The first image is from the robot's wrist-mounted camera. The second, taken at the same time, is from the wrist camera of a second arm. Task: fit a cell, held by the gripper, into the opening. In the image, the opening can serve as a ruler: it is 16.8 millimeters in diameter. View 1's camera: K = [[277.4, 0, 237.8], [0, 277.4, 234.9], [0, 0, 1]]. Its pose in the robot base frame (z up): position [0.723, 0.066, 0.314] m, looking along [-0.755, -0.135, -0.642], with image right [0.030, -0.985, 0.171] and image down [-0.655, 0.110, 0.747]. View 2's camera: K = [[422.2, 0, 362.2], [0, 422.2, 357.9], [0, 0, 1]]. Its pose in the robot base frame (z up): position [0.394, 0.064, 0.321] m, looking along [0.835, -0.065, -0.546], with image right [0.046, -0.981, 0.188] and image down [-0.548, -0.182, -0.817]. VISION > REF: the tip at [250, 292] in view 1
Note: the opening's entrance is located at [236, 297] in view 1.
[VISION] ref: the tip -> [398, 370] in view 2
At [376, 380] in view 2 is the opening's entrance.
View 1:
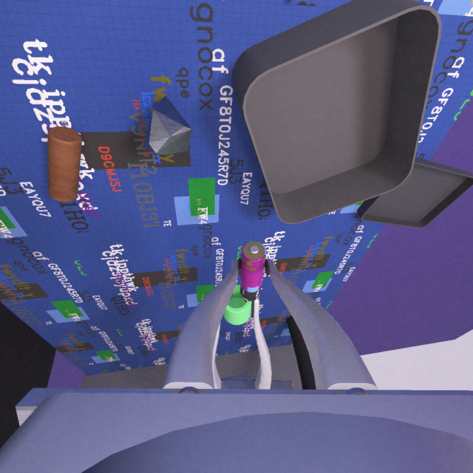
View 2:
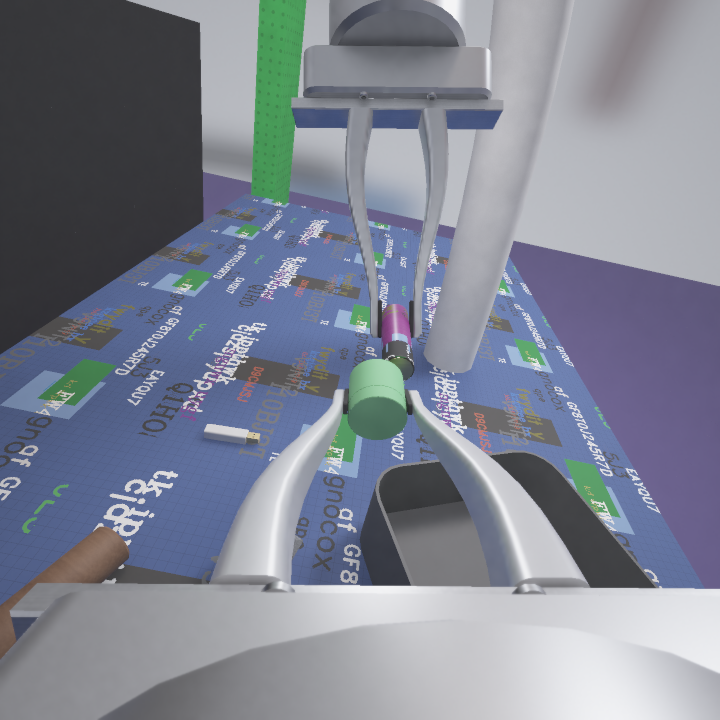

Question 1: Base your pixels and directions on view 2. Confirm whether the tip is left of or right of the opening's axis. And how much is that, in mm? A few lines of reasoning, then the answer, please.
Tip at [398, 370], opening at [376, 380]
Gap along the axis ≈ 7.8 mm
Pushed straight in, it lands at [399, 381]
Its miss has a component of 23.2 px right
Scale that way ≈ 2.36 px/mm
Offset = 23.2 / 2.36 = 9.8 mm
Answer: right, 9.8 mm
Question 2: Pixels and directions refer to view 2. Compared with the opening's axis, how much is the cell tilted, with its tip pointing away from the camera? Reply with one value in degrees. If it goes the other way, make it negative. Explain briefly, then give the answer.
Tip at [398, 370]
50 mm back along its center line: [394, 315]
If it were straight, that would be at [392, 314]
The difference has a component of 1.6 px away from the camera
At about 1.63 px/mm, that's 1.6 / 1.63 = 1.0 mm
Its back end leans asin(1.0 / 50) = 1° that way, so its tip points towards the camera
Answer: -1
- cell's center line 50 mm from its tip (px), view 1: [254, 250]
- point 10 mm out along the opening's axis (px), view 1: [236, 291]
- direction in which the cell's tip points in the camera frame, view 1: [-0.01, 0.64, 0.77]
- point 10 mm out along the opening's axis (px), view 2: [375, 366]
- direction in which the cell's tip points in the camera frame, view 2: [-0.03, 0.56, -0.83]
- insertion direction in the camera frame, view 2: [0.00, 0.58, -0.82]
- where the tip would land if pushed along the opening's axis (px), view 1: [249, 297]
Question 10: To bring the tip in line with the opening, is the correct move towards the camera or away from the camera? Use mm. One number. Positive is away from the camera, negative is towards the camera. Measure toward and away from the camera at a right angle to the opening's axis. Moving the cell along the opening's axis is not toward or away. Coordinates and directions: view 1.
-0.5
